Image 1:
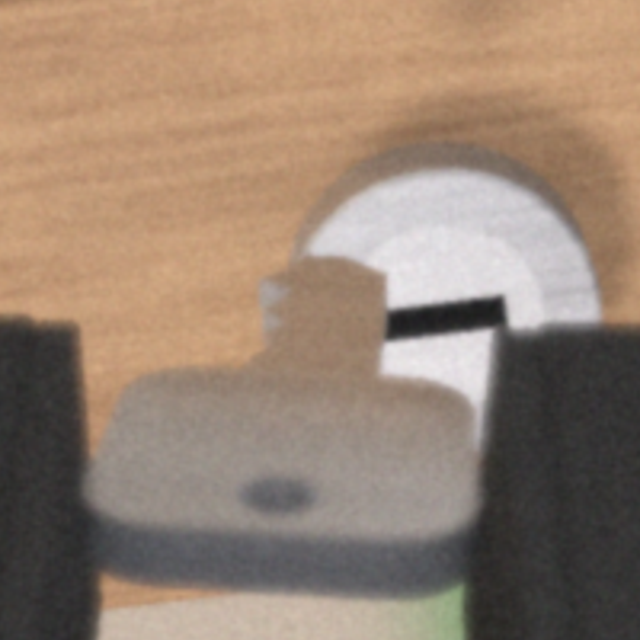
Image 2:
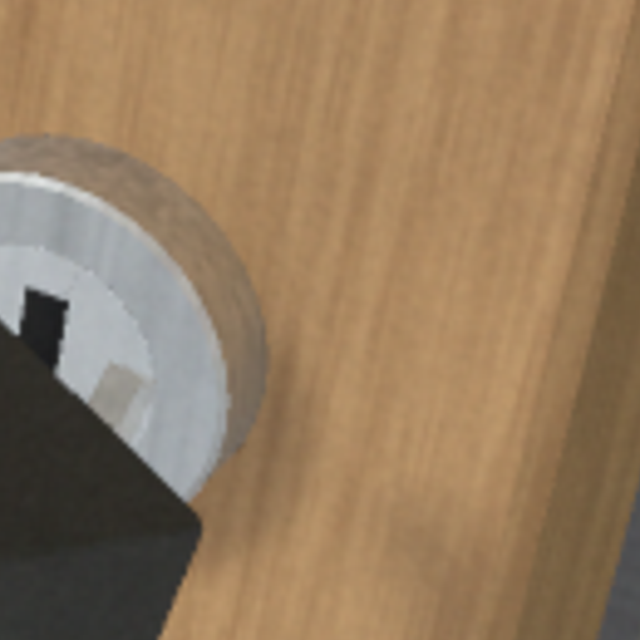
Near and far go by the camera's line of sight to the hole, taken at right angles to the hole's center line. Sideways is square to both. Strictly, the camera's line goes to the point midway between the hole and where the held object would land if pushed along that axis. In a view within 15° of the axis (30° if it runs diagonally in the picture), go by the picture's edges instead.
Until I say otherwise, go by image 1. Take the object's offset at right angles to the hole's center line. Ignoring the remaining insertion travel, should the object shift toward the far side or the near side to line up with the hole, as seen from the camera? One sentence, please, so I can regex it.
It should shift toward the far side.

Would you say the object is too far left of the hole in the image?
Yes

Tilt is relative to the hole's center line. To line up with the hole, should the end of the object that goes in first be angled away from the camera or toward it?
toward

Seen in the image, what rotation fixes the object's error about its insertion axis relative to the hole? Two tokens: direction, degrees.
anticlockwise 8.8

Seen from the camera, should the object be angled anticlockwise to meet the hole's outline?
Yes

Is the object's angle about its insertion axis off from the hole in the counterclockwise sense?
No.

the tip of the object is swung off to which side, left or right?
right

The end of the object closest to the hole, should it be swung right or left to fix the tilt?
It should be swung left.

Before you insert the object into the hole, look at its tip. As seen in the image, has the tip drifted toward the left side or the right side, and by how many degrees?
The right side, 3.8 degrees
